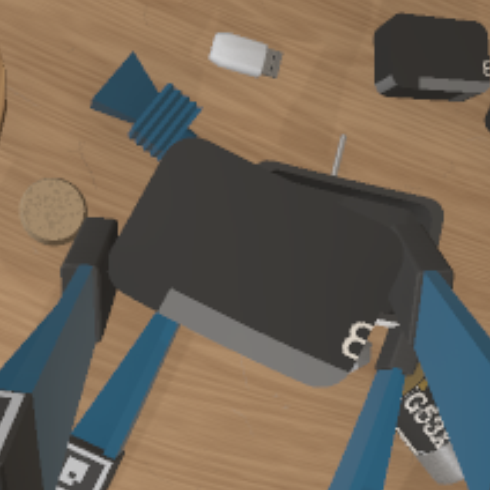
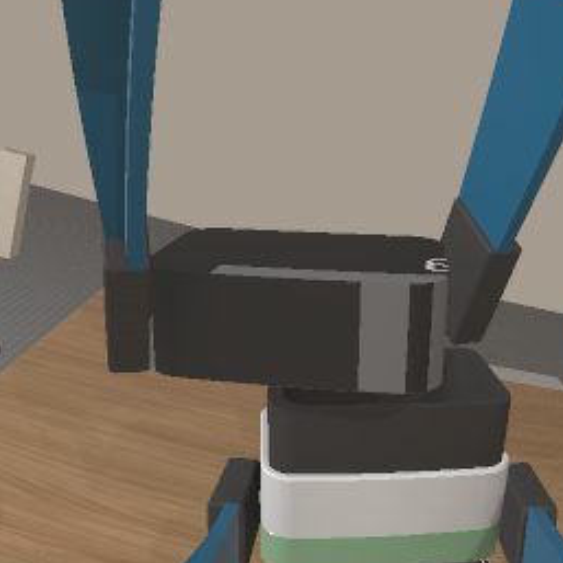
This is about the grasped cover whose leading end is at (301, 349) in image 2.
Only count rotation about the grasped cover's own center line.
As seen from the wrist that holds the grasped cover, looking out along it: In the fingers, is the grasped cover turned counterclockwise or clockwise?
clockwise
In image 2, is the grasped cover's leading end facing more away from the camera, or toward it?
away
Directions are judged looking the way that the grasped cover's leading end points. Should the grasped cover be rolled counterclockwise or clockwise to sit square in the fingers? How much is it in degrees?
counterclockwise, 26 degrees
